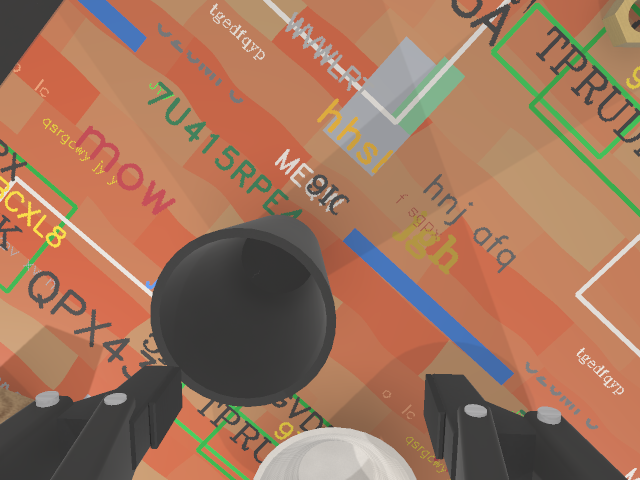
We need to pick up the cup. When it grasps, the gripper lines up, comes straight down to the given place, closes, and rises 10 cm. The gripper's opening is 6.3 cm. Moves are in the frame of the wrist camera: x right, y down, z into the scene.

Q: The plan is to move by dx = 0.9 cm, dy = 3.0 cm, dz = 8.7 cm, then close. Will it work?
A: No.

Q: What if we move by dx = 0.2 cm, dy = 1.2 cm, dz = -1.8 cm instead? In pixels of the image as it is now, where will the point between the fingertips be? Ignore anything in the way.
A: (309, 469)

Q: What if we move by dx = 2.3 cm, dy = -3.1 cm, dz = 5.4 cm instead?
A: (369, 261)

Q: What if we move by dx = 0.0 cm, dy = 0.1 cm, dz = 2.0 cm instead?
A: (304, 374)

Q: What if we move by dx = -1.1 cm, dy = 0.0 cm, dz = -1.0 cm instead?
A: (256, 402)
